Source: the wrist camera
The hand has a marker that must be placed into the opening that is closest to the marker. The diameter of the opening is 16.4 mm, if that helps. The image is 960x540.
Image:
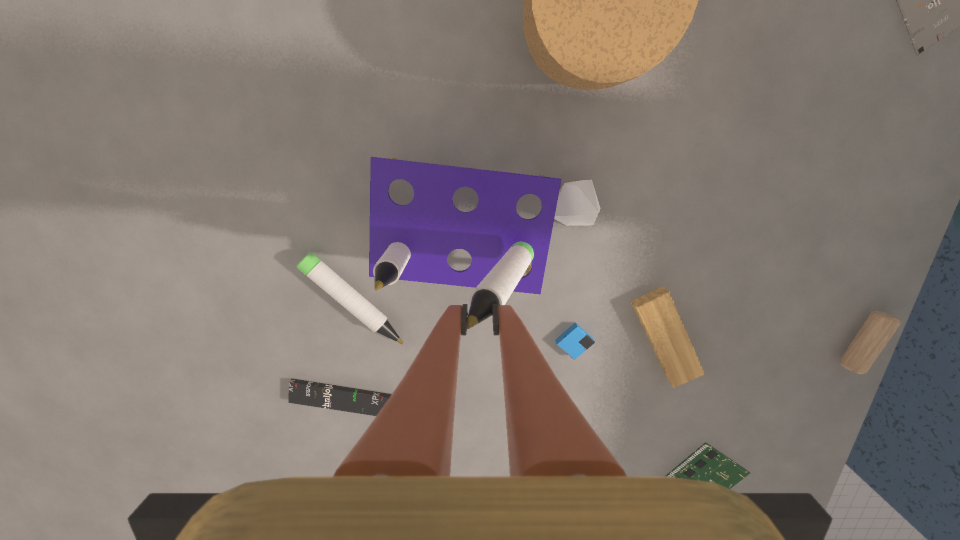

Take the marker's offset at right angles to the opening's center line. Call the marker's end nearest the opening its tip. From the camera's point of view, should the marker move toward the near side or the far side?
Toward the far side.

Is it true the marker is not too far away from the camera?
Yes

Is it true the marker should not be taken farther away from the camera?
No

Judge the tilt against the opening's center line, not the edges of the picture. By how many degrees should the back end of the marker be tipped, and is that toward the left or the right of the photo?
17°, toward the right.

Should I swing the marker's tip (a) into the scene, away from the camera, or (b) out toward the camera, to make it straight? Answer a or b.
b

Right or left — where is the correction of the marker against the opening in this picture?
Left
